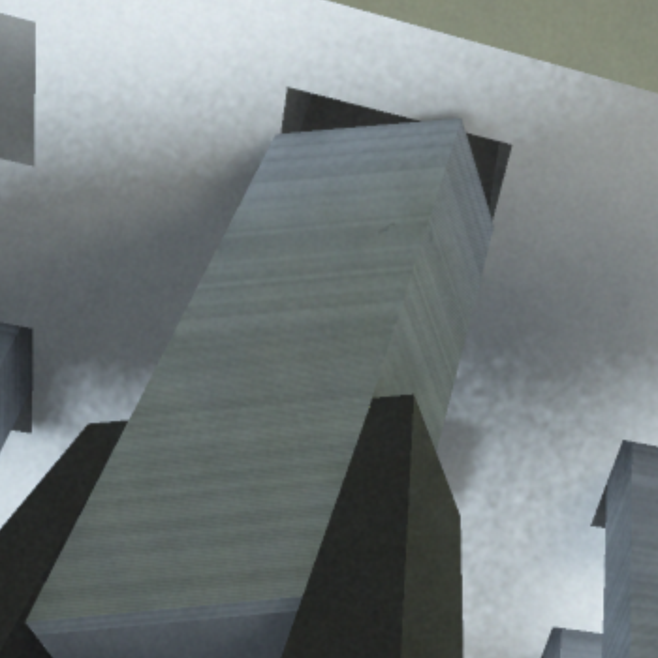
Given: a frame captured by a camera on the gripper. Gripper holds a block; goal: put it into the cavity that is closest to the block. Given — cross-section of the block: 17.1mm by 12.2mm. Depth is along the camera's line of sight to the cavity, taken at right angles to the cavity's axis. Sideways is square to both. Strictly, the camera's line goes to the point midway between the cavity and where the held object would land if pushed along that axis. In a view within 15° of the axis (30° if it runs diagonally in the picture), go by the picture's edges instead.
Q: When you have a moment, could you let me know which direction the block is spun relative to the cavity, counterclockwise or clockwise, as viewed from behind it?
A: Counterclockwise
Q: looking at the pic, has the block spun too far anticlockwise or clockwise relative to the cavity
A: anticlockwise
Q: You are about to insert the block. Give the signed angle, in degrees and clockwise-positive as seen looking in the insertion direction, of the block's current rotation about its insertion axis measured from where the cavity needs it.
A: -25°
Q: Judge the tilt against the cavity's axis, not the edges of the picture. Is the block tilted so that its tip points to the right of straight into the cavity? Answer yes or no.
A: yes
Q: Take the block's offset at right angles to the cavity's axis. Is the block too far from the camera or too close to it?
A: Too close to the camera, by 0.9 mm.
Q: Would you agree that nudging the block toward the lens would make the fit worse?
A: Yes
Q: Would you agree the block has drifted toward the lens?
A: Yes
